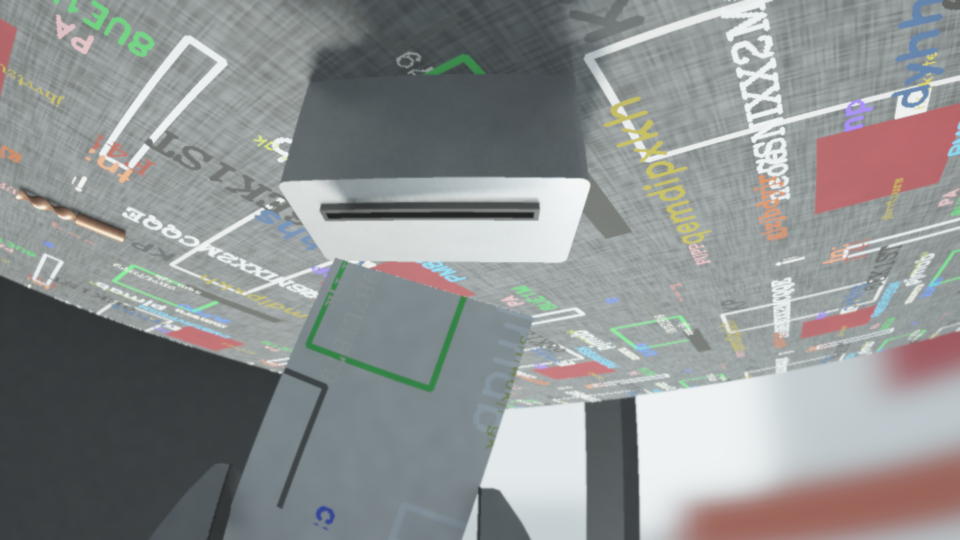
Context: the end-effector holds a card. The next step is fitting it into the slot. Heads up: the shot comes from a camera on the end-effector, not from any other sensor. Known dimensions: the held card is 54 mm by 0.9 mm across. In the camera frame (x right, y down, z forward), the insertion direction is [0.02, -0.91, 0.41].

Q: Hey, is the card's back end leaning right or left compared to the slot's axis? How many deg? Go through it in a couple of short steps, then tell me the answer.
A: Tip at (429, 286)
50 mm back along its center line: (356, 477)
If it were straight, that would be at (420, 491)
The difference has a component of 64.4 px left
At about 4.41 px/mm, that's 64.4 / 4.41 = 14.6 mm
Its back end leans asin(14.6 / 50) = 17° that way, so its tip points right
So: left, 17 degrees

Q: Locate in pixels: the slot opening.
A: (427, 214)

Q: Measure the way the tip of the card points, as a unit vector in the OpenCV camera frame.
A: [0.31, -0.86, 0.40]

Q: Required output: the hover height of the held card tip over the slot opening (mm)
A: 19.7 mm

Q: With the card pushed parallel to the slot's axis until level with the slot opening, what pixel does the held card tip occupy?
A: (434, 217)
